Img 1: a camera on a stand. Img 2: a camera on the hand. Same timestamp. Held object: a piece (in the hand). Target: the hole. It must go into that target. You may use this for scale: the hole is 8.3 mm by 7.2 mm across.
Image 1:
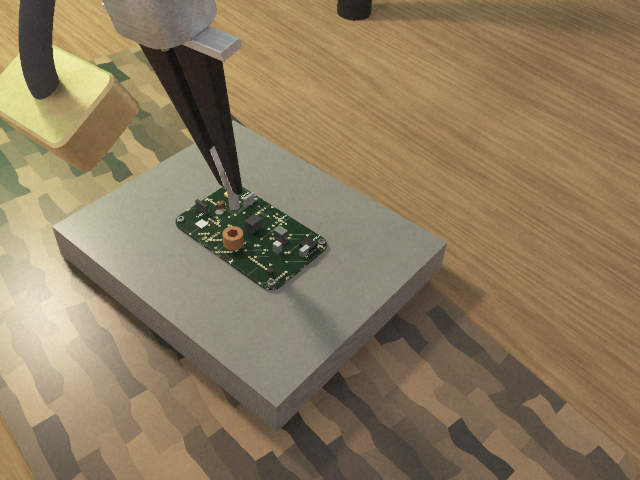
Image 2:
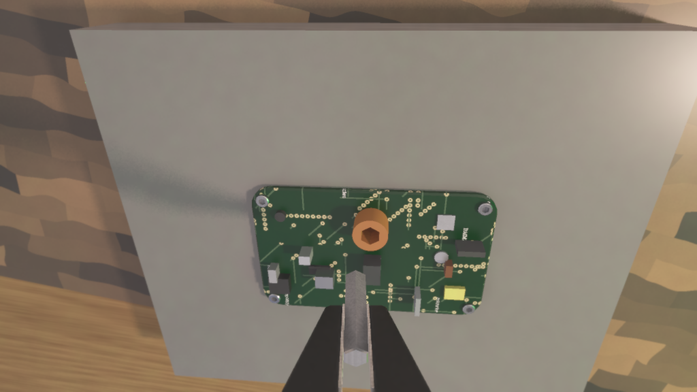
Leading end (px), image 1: (234, 207)
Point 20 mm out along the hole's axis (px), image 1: (231, 212)
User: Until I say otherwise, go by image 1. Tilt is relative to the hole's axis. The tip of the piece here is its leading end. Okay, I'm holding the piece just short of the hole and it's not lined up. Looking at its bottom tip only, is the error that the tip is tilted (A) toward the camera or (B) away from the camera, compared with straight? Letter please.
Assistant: A
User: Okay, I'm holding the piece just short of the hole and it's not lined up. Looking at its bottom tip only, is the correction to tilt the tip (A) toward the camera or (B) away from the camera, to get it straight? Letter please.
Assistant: B
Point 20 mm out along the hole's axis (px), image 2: (367, 267)
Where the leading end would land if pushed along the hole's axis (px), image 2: (361, 235)
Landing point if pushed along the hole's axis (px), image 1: (236, 235)
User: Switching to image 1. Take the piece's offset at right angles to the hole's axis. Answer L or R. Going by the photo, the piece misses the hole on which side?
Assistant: R
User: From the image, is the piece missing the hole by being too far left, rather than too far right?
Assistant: No
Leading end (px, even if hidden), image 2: (355, 278)
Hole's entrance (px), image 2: (370, 236)
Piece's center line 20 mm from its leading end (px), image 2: (355, 321)
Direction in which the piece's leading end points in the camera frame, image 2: [0.00, -0.47, 0.88]
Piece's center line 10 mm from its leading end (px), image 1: (232, 195)
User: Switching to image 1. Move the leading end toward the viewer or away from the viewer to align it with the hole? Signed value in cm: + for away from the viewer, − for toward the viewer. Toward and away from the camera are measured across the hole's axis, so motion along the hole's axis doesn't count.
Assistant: 0.28
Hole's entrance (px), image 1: (232, 233)
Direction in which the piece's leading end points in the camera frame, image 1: [0.02, 0.75, 0.66]
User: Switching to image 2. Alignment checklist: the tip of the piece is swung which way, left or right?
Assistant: left
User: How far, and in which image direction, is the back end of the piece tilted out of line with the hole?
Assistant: 5° to the right
